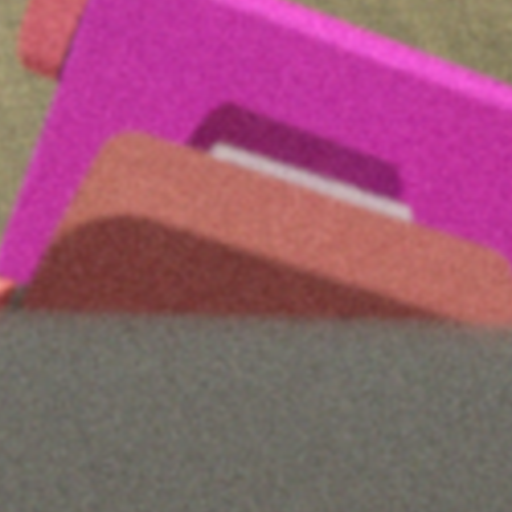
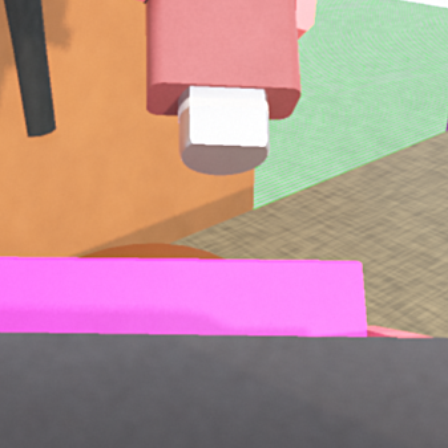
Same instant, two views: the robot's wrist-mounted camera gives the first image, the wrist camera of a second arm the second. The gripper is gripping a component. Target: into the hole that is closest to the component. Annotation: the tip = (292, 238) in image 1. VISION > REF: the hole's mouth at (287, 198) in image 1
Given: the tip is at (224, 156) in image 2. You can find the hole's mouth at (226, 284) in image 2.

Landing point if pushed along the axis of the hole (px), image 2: (228, 281)
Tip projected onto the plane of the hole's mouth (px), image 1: (293, 178)
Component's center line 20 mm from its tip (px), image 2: (221, 77)
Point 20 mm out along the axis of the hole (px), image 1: (286, 238)
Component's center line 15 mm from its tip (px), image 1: (291, 275)
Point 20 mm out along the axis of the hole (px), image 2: (223, 199)

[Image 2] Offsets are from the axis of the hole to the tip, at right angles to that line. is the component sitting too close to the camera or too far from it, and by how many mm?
too close to the camera, 2.0 mm

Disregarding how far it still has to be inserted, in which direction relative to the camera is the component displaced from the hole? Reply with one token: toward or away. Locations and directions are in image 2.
toward
